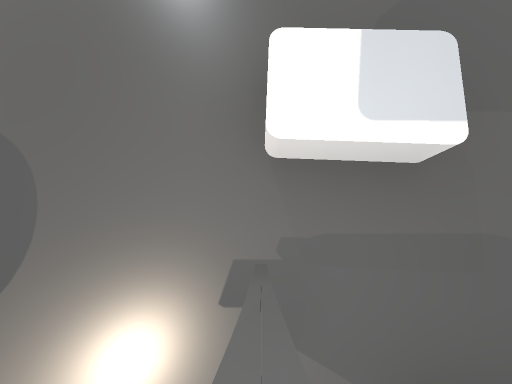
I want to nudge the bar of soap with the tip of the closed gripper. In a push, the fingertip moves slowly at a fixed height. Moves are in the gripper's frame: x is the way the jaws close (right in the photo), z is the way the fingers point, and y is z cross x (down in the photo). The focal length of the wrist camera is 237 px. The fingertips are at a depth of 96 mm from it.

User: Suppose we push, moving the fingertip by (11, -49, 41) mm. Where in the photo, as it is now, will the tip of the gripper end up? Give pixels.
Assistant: (284, 121)

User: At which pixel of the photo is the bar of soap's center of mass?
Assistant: (353, 98)

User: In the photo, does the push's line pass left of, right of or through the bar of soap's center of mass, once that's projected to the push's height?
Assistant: Left of it

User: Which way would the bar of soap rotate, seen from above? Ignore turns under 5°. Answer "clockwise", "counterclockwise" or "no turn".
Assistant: clockwise
